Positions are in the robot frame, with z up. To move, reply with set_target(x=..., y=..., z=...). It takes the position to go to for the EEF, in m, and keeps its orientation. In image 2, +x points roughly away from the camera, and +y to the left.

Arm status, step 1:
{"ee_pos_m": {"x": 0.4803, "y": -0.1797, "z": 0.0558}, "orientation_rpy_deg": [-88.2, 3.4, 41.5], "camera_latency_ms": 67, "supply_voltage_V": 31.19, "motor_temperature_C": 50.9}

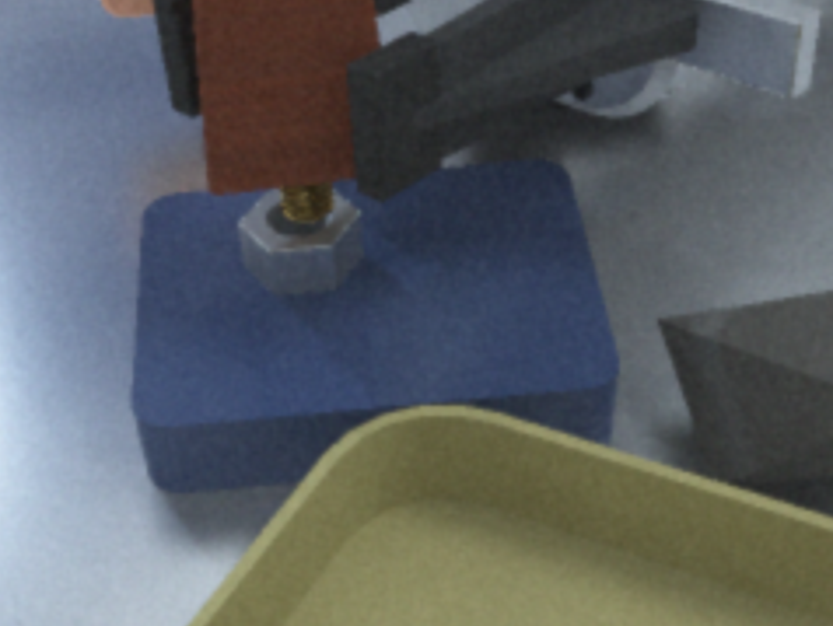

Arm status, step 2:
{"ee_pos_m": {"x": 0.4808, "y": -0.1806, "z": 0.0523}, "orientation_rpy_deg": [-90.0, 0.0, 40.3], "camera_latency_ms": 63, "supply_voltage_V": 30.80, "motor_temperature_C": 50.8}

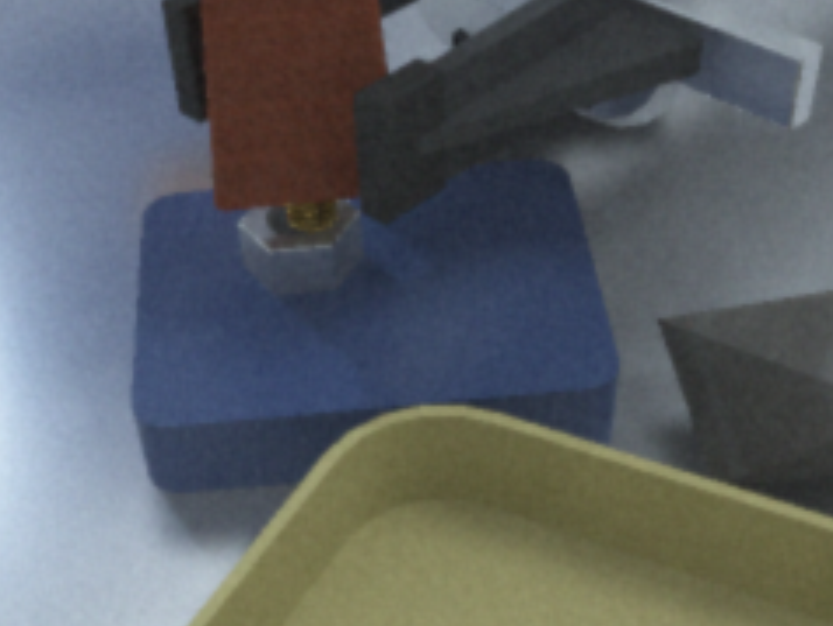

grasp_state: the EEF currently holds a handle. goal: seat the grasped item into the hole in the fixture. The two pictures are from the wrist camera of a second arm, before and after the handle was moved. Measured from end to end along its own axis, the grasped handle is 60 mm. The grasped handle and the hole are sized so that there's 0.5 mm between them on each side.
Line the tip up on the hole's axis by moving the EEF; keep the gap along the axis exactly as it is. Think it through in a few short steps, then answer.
Now at {"x": 0.4808, "y": -0.1806, "z": 0.0523}
Move by {"x": 0.0011, "y": 0.0027, "z": 0.0000}
x: 0.4808 + 0.0011 = 0.4819
y: -0.1806 + 0.0027 = -0.1779
z: 0.0523 + 0.0000 = 0.0523
=> set_target(x=0.4819, y=-0.1779, z=0.0523)

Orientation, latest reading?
[-90.0, 0.0, 40.3]
